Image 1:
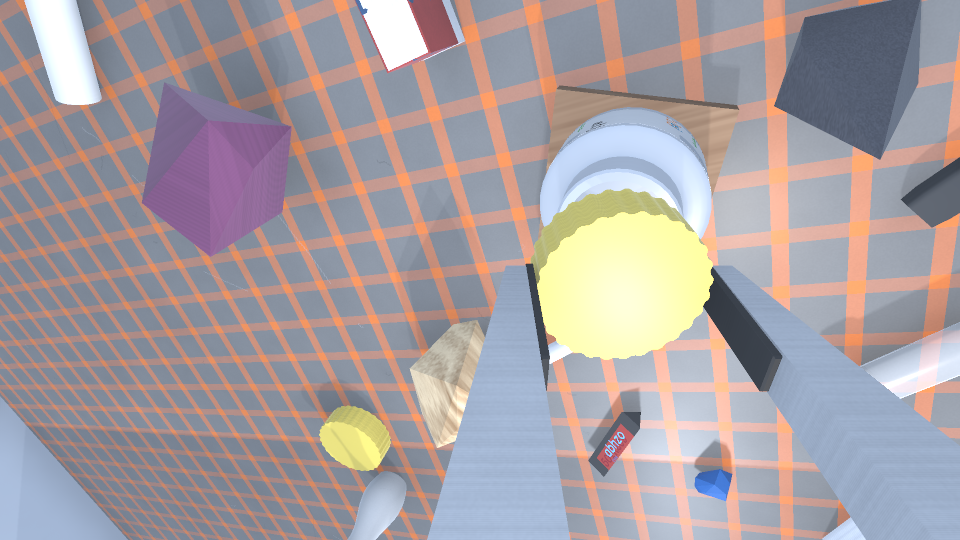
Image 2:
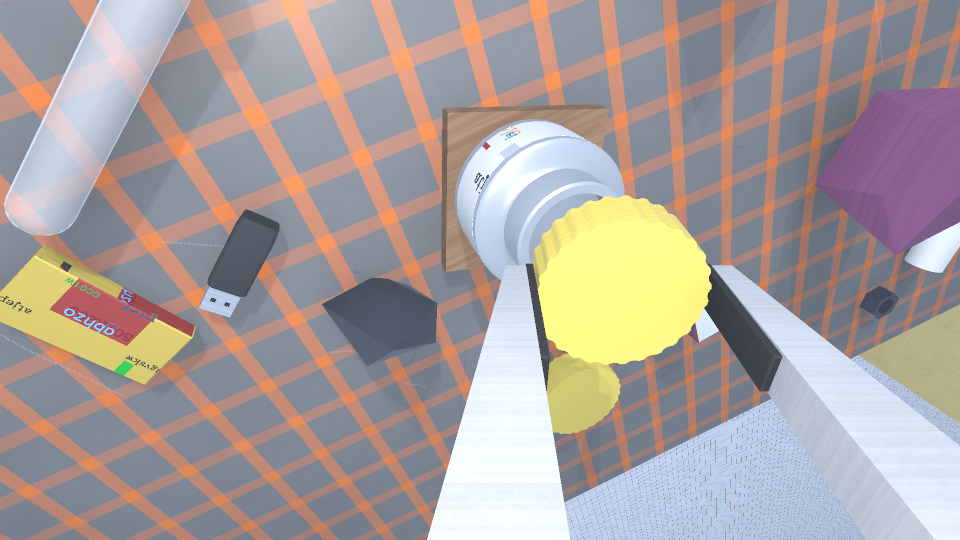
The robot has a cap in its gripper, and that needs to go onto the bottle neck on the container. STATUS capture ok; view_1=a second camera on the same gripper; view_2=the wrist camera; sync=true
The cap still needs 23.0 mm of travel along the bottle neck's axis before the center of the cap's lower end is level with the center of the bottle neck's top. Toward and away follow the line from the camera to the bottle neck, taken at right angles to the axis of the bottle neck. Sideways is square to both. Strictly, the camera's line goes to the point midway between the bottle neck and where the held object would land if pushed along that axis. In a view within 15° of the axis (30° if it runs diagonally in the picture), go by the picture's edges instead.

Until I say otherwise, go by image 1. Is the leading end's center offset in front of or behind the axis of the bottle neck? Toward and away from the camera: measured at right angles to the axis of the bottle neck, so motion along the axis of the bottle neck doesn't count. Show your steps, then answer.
Image 1: leading end at [610, 264], bottle neck at [616, 229]
Image 2: leading end at [609, 269], bottle neck at [575, 240]
Let g be the gap along the axis, d the offset away from image 1's camera, and s the offset to the right in image 1
s ≈ 0.1 mm
In image 1 it looks 10.9 mm out along the axis: 0.43 g + 0.9 d = 10.9
In image 2 it looks 14.0 mm out along the axis: 0.64 g - 0.53 d - 0.56 s = 14.0
Solving: g = 22.9 mm, d = 1.2 mm
Answer: behind

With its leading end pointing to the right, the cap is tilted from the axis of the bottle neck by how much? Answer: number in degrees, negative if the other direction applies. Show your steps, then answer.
Leading end at [610, 264]
10 mm back along its center line: [617, 281]
If it were straight, that would be at [607, 280]
The difference has a component of 10.8 px to the right
At about 3.5 px/mm, that's 10.8 / 3.5 = 3.1 mm
Its rear end leans asin(3.1 / 10) = 18° that way, so its leading end points to the left
Answer: -18

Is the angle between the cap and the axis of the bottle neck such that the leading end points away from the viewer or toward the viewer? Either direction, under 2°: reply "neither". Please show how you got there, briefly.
Leading end at [610, 264]
10 mm back along its center line: [617, 281]
If it were straight, that would be at [607, 280]
The difference has a component of 0.4 px toward the viewer
At about 2.9 px/mm, that's 0.4 / 2.9 = 0.1 mm
Its rear end leans asin(0.1 / 10) = 1° that way, so its leading end points away from the viewer
Answer: neither
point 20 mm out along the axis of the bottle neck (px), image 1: [611, 256]
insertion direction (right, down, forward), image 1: [0.31, -0.49, 0.82]
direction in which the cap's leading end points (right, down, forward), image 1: [0.00, -0.51, 0.86]
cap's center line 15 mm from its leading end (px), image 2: [621, 296]
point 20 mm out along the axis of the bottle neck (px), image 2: [604, 268]
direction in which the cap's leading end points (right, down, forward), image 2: [0.00, -0.51, 0.86]
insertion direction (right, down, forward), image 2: [-0.31, -0.49, 0.82]
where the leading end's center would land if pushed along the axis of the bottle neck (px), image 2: [575, 238]
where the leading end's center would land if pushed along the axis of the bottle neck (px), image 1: [616, 232]

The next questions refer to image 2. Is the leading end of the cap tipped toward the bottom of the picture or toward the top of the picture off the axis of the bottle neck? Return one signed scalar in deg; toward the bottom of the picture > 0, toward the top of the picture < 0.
-13
